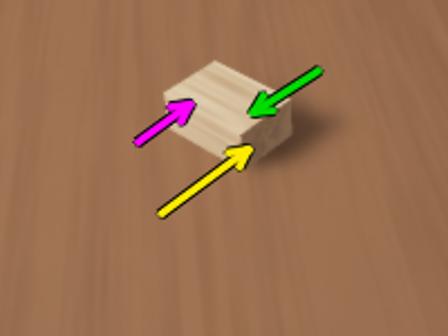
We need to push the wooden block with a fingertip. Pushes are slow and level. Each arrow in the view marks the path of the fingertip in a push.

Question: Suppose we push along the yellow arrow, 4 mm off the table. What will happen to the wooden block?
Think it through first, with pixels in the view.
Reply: The push goes from (161, 213) to (248, 149).
In the view, it goes mostly right.
The center of mass is at (228, 113). Projected to the push's height, it's at (229, 121).
The push's line passes below the center of mass.
Pushing right, below the center of mass, turns it counterclockwise.
Answer: It slides, and turns counterclockwise by about 30° (seen from above).
